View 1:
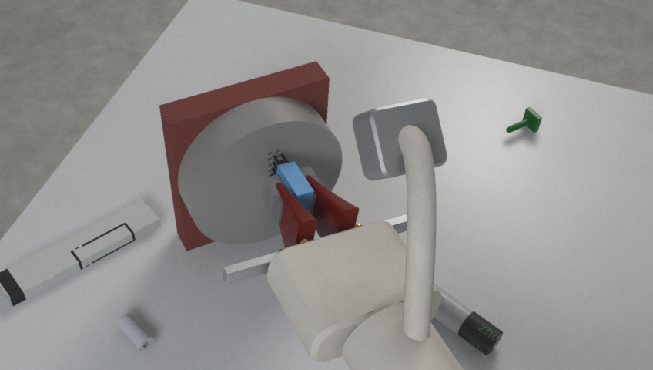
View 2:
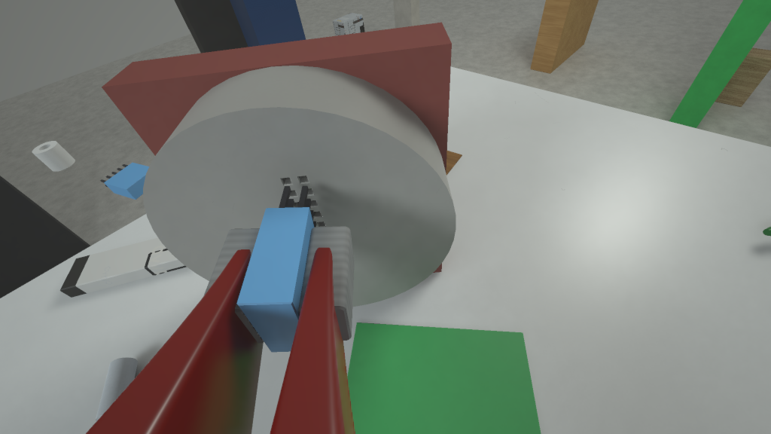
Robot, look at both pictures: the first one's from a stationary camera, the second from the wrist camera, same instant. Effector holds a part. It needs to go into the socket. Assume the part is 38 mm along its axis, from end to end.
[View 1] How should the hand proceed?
Turn the part 6° anticlockwise, as seen from its rear end. Then slide it straight in.
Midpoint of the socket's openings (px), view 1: (274, 163)
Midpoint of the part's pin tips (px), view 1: (276, 167)
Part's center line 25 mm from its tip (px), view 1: (293, 194)
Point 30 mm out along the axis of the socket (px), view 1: (295, 196)
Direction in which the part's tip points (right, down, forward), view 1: [-0.45, -0.66, 0.59]
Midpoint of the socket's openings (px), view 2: (305, 204)
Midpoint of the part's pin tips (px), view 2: (303, 212)
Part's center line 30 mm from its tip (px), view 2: (286, 299)
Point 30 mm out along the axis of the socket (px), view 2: (289, 288)
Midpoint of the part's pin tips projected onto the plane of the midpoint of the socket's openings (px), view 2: (304, 204)
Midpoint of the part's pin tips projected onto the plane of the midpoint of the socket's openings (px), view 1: (274, 164)
